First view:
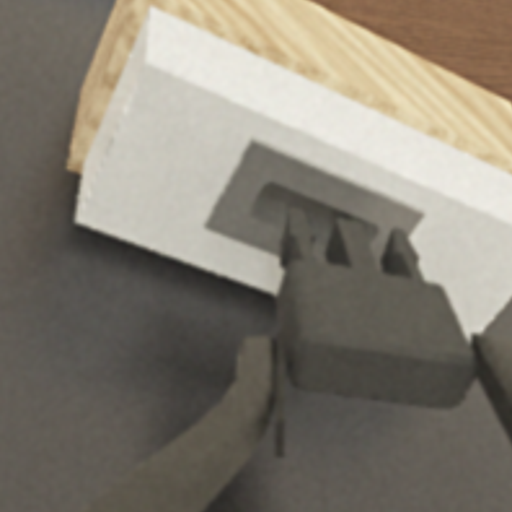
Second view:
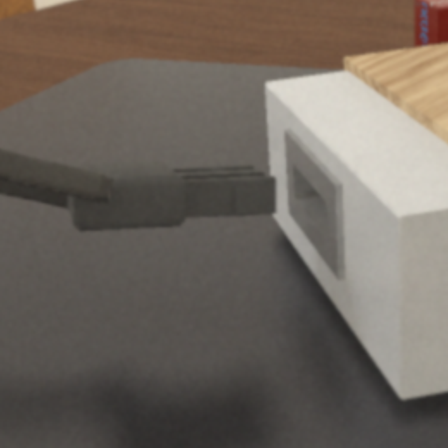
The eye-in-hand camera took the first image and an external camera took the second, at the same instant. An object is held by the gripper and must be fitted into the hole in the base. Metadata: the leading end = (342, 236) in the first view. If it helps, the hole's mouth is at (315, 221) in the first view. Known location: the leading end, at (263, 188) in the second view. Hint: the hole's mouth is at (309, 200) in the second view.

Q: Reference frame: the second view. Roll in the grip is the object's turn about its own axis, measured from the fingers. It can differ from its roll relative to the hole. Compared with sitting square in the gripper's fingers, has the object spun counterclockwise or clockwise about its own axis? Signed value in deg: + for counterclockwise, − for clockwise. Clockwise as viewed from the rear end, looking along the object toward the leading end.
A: -15
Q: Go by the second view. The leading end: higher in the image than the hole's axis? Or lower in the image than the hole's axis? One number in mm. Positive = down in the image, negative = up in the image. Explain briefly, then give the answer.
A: Leading end at (263, 188), hole at (309, 200)
Gap along the axis ≈ 10.9 mm
Pushed straight in, it lands at (310, 181)
Its miss has a component of 19.2 px up in the image
Scale that way ≈ 4.47 px/mm
Offset = 19.2 / 4.47 = 4.3 mm
So: -4.3
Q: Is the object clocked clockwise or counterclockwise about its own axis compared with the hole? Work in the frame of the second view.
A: counterclockwise
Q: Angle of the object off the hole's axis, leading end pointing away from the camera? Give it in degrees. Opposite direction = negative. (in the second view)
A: +2
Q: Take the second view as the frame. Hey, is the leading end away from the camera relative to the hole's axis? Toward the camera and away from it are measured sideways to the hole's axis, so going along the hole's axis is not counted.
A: no
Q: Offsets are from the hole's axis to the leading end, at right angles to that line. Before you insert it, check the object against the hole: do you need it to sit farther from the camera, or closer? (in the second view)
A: Farther
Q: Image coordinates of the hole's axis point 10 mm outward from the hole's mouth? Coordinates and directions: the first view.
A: (320, 251)
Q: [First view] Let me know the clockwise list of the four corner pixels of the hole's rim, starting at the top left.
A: (267, 179), (382, 227), (359, 260), (246, 215)
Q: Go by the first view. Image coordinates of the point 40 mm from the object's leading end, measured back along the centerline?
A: (383, 367)
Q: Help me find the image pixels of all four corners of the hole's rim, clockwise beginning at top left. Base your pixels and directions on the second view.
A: (292, 162), (326, 202), (328, 241), (294, 198)
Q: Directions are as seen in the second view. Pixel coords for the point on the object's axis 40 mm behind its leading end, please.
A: (81, 196)
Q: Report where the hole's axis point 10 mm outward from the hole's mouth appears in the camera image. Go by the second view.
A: (266, 207)
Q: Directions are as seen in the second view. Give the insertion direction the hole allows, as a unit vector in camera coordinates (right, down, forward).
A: [0.98, -0.15, 0.13]
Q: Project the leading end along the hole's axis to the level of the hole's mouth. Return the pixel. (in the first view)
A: (335, 204)
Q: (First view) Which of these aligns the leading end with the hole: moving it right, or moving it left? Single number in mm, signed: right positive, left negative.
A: -4.7
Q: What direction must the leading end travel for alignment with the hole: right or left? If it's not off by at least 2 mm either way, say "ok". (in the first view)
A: left
